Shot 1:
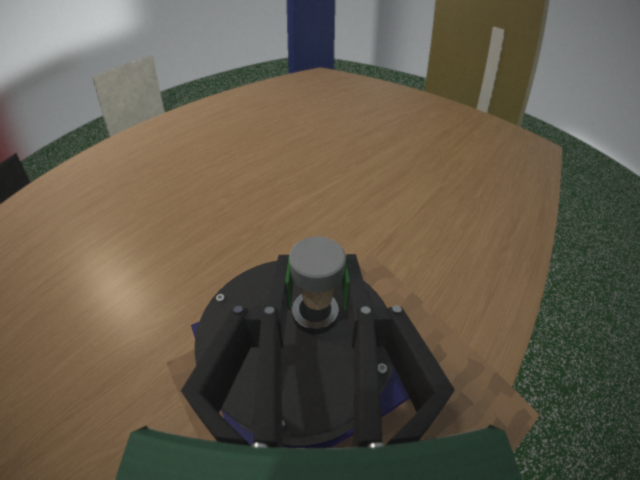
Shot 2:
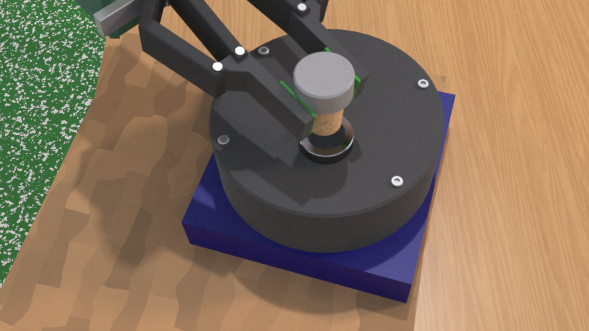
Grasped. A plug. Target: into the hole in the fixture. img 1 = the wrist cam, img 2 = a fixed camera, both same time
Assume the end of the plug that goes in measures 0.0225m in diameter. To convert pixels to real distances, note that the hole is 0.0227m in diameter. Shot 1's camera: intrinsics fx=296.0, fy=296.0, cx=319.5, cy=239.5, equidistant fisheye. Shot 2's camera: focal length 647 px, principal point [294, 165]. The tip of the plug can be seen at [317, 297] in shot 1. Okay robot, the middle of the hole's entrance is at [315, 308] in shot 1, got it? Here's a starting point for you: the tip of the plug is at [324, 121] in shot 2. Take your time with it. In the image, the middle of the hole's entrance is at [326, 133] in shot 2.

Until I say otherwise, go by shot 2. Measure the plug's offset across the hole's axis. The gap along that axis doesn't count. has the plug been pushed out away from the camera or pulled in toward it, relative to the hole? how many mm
pulled in toward the camera, 1.2 mm

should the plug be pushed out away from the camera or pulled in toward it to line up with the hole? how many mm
pushed out away from the camera, 1.2 mm

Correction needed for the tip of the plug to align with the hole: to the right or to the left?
right

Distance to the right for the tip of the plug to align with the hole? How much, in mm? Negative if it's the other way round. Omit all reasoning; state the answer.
+1.0
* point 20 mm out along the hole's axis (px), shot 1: [314, 291]
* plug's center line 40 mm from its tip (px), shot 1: [317, 256]
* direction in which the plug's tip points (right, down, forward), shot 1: [-0.01, 0.72, 0.69]
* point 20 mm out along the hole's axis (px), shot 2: [326, 112]
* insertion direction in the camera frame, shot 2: [0.04, 0.54, 0.84]
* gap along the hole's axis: 12.9 mm
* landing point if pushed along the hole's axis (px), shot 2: [324, 134]
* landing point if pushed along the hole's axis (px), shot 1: [317, 308]

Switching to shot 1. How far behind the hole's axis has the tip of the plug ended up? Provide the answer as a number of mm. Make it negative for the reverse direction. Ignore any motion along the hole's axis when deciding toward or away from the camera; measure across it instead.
+0.1
